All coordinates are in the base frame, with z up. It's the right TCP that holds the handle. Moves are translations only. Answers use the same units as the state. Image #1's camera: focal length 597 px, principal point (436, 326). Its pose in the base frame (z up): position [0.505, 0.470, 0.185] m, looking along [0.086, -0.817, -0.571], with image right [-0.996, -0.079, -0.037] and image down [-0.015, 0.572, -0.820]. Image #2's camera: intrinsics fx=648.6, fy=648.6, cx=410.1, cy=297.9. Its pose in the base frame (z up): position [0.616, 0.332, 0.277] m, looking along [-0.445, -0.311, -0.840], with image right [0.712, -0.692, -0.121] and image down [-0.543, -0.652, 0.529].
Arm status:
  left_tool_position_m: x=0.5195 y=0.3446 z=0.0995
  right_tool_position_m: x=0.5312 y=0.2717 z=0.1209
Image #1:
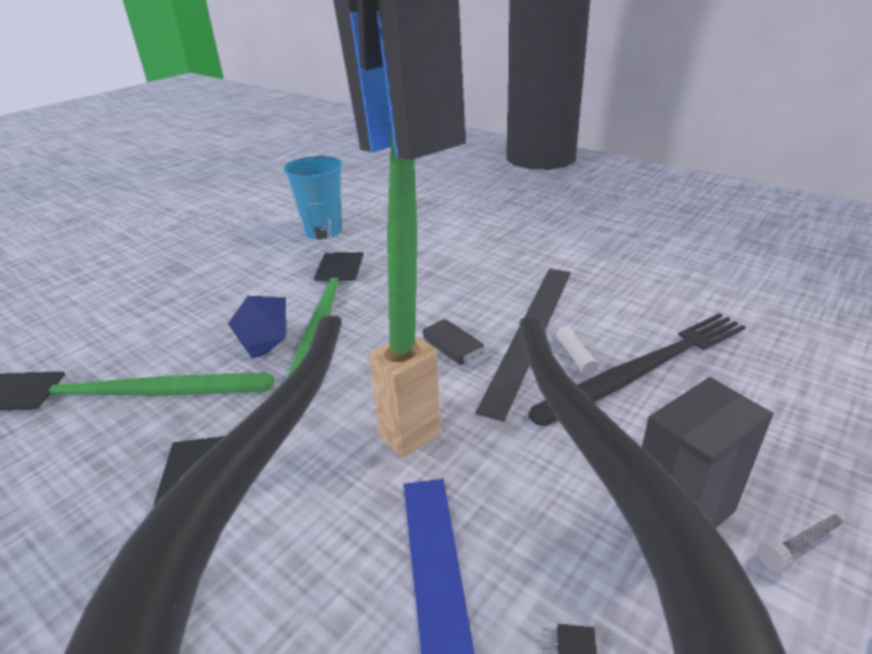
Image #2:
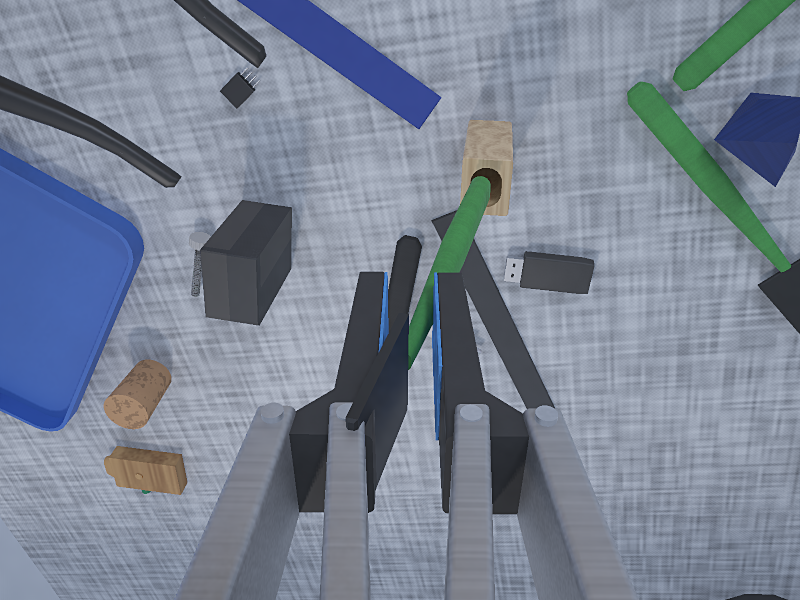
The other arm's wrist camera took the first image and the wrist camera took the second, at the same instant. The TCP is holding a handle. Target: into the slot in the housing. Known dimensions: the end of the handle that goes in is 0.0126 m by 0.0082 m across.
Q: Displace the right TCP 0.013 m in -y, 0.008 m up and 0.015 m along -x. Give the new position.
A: x=0.5162 y=0.2587 z=0.1289
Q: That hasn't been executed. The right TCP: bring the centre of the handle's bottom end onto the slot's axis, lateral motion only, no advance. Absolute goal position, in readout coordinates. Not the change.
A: x=0.5316 y=0.2697 z=0.1209
